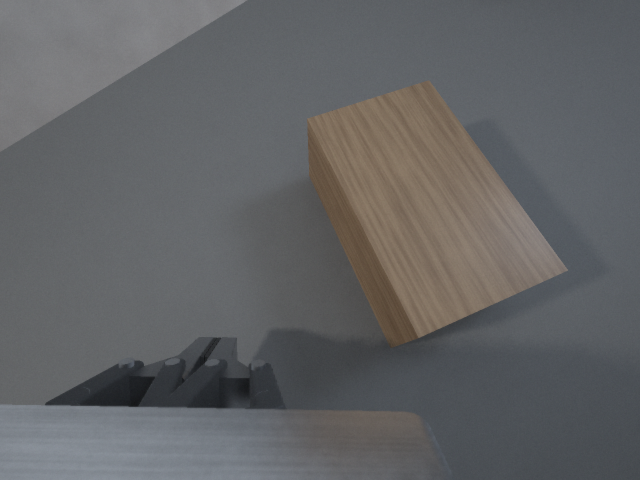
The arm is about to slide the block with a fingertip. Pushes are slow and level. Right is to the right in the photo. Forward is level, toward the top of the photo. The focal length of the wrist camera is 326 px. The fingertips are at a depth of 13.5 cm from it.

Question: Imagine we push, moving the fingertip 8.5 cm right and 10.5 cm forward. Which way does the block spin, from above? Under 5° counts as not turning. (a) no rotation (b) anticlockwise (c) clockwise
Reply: c

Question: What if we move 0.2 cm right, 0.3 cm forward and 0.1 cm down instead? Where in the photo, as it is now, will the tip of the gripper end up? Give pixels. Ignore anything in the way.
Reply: (224, 353)

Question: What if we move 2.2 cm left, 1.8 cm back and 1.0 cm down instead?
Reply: (167, 407)
